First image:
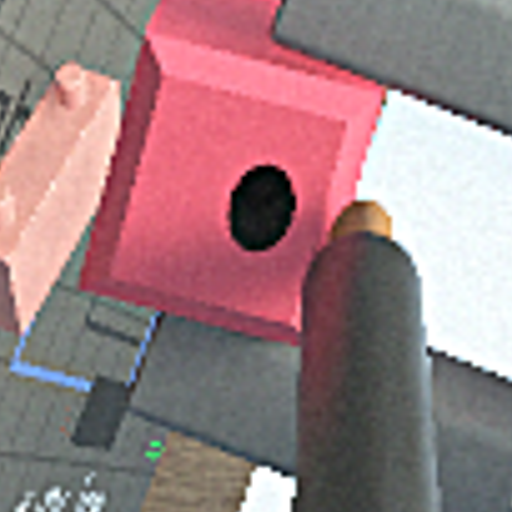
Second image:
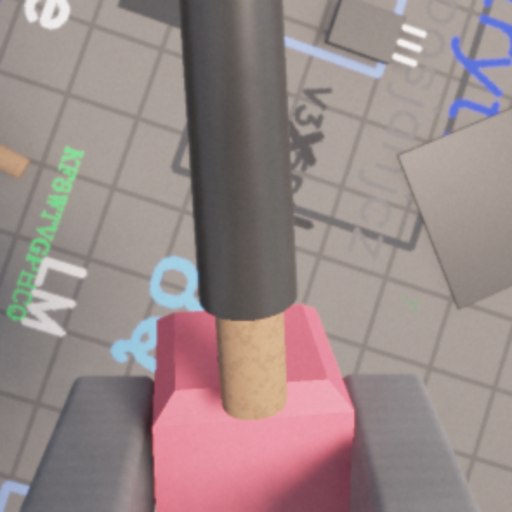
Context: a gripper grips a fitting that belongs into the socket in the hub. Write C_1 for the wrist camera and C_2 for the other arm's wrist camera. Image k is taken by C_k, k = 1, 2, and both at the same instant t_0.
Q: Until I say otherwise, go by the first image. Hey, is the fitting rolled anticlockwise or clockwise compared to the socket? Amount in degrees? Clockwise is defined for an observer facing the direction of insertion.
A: Anticlockwise, 1 degree
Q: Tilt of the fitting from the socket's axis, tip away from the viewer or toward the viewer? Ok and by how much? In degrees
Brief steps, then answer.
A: If it were straight, the fitting would be seen about 16° from end-on
It's seen about 19° from end-on
Its back end leans 19 - 16 = 3° away from the viewer, so its tip points toward the viewer
So: Toward, 3 degrees
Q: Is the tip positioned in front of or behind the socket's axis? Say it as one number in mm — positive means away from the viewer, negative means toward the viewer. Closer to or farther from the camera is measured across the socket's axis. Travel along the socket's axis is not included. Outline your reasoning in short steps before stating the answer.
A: The first image: tip at (360, 237), socket at (261, 208)
The second image: tip at (254, 403), socket at (247, 357)
Let g be the gap along the axis, d the offset away from the first image's camera, and s the offset to the right in the first image
s ≈ 7.7 mm
In the first image it looks 1.5 mm out along the axis: 0.27 g + 0.96 d - 0.09 s = 1.5
In the second image it looks -4.4 mm out along the axis: 0.81 g - 0.21 d - 0.55 s = -4.4
Solving: g = 0.4 mm, d = 2.2 mm
So: 2.2
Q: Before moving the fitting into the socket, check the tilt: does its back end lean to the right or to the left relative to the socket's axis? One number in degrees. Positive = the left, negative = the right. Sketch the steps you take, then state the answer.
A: Tip at (360, 237)
30 mm back along its center line: (363, 403)
If it were straight, that would be at (371, 378)
The difference has a component of 7.7 px to the left
At about 16.24 px/mm, that's 7.7 / 16.24 = 0.5 mm
Its back end leans asin(0.5 / 30) = 1° that way, so its tip points to the right
So: 1
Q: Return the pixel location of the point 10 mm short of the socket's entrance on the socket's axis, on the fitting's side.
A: (257, 246)
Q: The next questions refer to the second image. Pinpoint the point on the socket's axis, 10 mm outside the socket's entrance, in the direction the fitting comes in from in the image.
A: (247, 277)
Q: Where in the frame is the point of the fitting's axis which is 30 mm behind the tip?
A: (237, 119)
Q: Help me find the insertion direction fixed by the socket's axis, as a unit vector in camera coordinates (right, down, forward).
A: [0.00, 0.97, 0.25]
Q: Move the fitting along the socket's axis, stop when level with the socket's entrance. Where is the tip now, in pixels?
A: (254, 406)
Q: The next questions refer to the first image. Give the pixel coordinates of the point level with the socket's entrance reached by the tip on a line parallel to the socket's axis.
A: (360, 236)
